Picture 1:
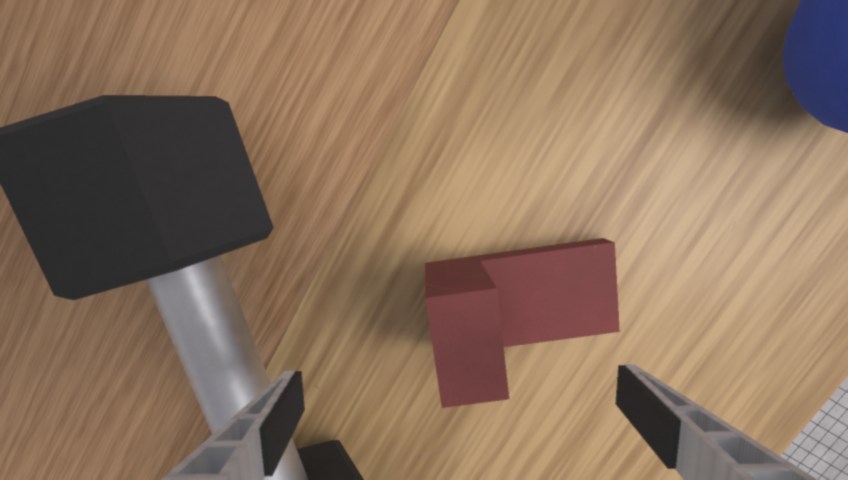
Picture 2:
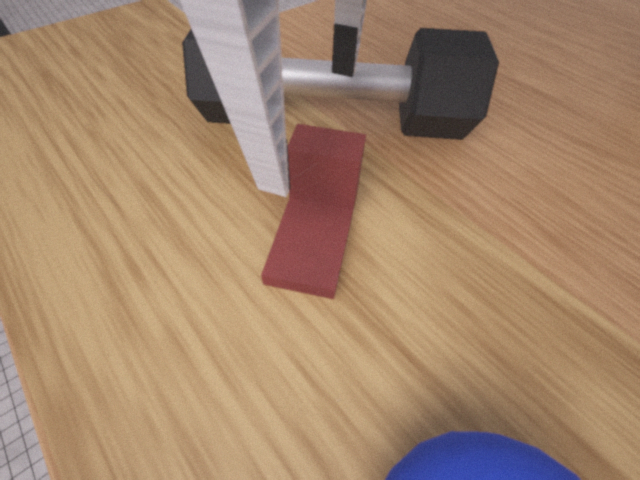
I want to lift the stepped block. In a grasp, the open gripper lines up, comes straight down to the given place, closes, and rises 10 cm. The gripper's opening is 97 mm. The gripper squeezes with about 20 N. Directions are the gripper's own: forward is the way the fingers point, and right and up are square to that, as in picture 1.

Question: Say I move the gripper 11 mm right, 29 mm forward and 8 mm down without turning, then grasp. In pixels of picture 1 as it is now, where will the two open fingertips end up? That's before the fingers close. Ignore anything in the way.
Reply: (355, 365) and (605, 360)

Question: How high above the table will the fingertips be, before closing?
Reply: 25 mm

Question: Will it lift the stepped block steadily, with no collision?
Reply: Yes

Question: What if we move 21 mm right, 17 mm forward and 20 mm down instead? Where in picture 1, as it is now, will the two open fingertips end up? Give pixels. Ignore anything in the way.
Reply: (379, 413) and (645, 408)

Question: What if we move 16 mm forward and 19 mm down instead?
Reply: (322, 413) and (591, 407)
